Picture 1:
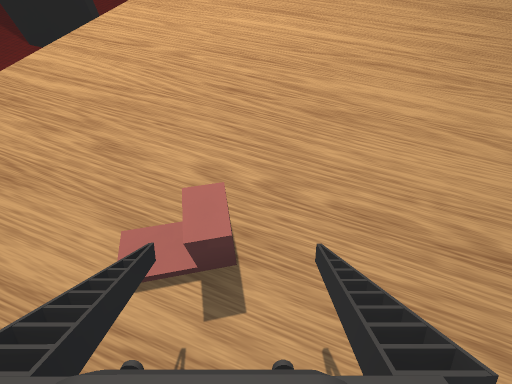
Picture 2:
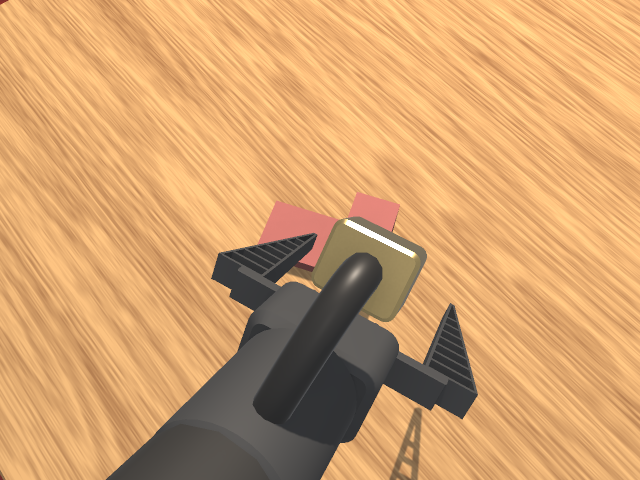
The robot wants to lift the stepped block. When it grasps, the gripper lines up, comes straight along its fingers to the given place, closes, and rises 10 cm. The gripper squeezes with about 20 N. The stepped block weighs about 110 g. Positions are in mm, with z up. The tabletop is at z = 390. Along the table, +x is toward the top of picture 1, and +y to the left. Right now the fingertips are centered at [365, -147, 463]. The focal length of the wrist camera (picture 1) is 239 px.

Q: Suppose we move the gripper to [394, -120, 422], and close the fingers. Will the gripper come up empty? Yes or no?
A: No

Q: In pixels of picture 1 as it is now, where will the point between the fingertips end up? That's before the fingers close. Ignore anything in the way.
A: [205, 235]

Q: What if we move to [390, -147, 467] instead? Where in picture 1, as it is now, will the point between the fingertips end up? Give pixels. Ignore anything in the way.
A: [237, 210]
